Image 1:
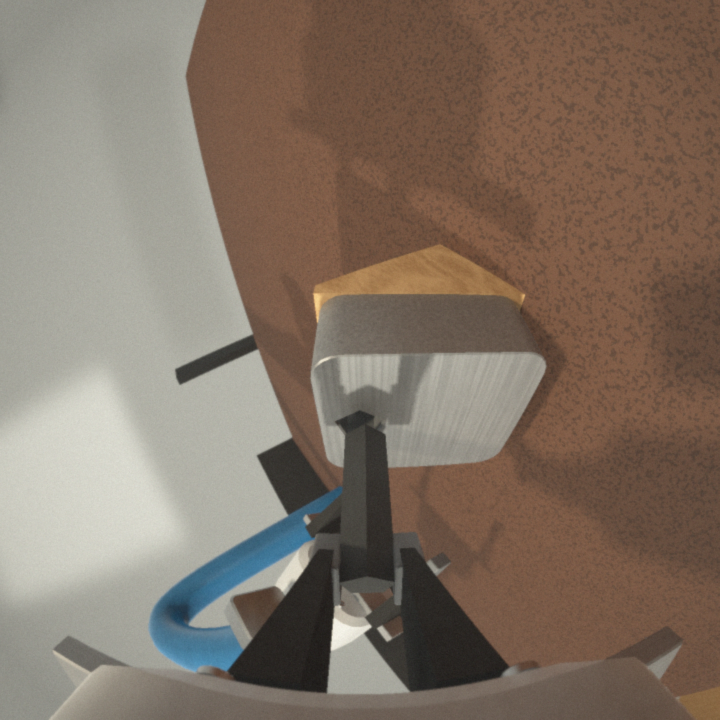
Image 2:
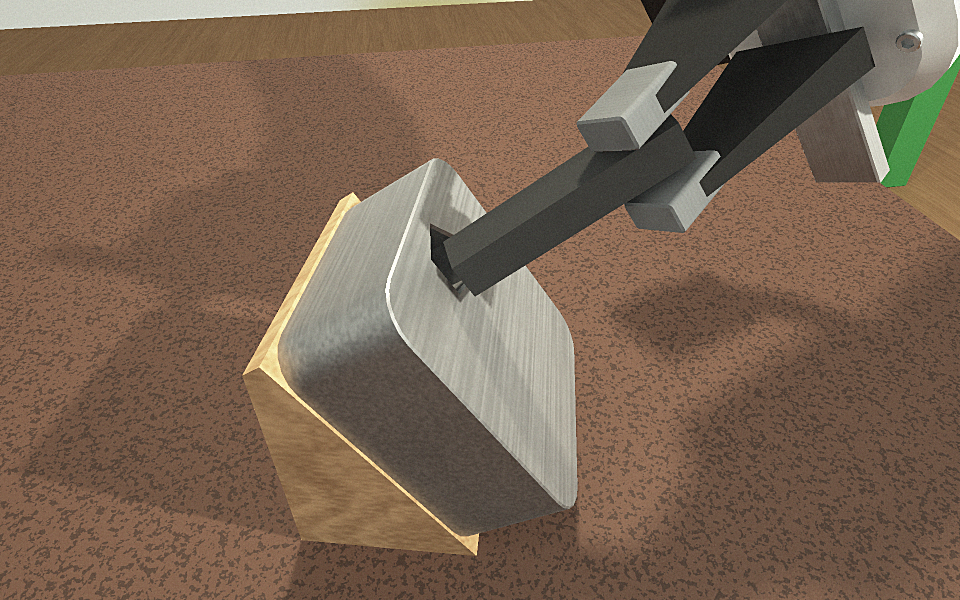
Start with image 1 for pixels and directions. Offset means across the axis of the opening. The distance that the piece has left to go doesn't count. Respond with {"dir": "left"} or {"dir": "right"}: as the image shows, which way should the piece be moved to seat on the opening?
{"dir": "left"}

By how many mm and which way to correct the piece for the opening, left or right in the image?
2 mm left

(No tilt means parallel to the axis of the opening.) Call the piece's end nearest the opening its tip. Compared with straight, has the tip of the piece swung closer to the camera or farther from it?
farther

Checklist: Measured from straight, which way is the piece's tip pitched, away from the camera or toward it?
The tip is pitched 13° away from the camera.

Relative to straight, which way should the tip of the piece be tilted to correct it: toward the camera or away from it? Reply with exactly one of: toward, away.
toward

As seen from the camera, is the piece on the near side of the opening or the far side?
far
